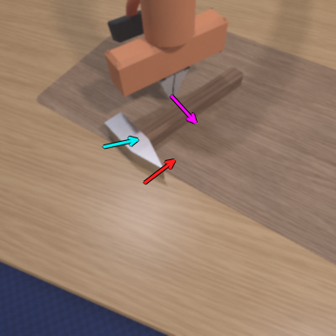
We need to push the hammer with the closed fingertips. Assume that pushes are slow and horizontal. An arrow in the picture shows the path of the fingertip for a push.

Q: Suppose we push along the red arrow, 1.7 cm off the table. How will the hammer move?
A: It slides, and turns counterclockwise by about 20° (seen from above).

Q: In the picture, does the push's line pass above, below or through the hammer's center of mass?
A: Below it

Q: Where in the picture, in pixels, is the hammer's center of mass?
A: (140, 138)
